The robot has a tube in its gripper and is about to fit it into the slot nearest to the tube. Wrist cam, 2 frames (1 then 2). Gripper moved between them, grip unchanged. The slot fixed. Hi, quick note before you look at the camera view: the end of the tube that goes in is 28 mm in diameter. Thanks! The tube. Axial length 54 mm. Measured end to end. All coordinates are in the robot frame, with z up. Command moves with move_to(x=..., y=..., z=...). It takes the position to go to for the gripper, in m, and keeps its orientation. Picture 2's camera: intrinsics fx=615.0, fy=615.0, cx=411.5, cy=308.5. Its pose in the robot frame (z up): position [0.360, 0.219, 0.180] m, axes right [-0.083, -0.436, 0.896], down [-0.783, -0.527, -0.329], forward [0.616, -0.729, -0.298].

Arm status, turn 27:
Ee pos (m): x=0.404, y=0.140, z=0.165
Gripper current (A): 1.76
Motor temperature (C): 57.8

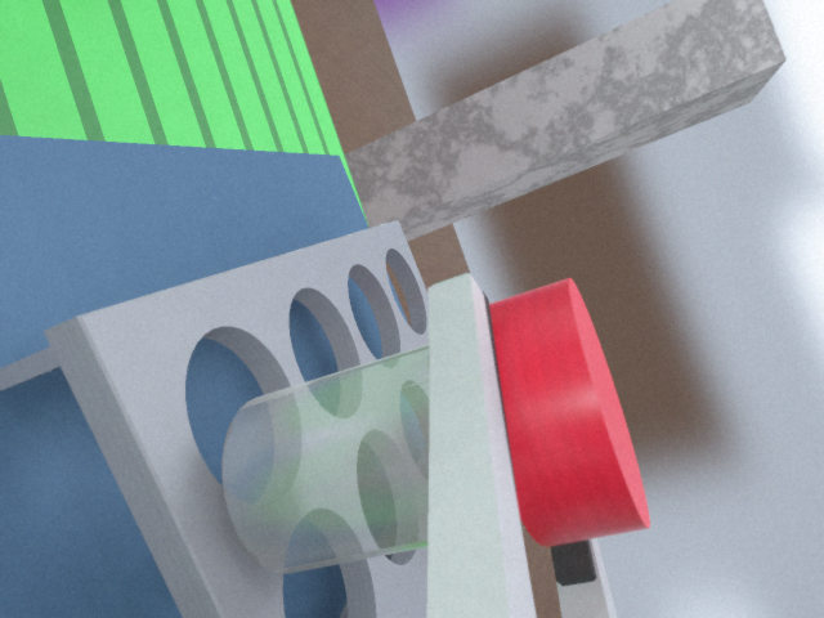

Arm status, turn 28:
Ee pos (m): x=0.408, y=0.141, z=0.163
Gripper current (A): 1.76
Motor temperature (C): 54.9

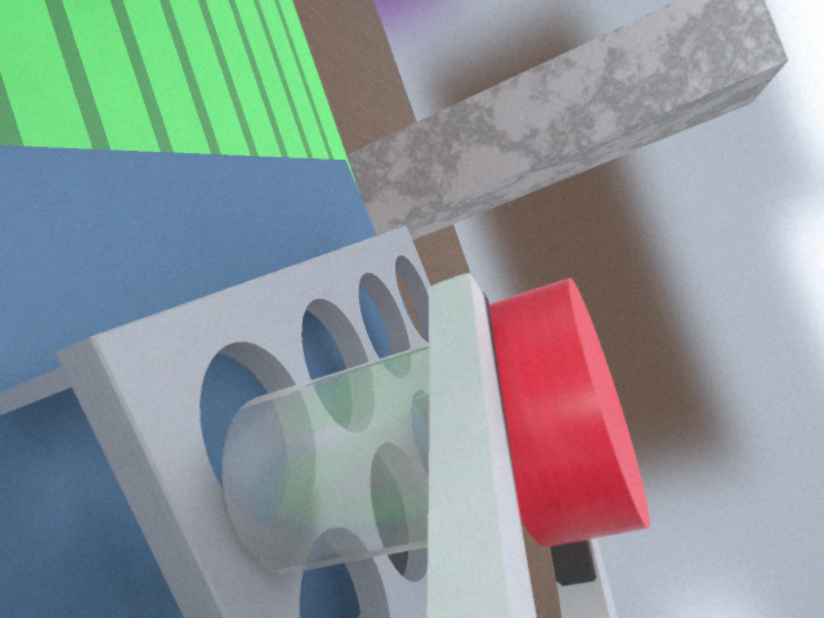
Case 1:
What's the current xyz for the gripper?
x=0.408, y=0.141, z=0.163
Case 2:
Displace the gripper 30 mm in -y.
move_to(x=0.408, y=0.111, z=0.163)
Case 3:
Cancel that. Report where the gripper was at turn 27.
x=0.404, y=0.140, z=0.165
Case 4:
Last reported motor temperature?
54.9 C
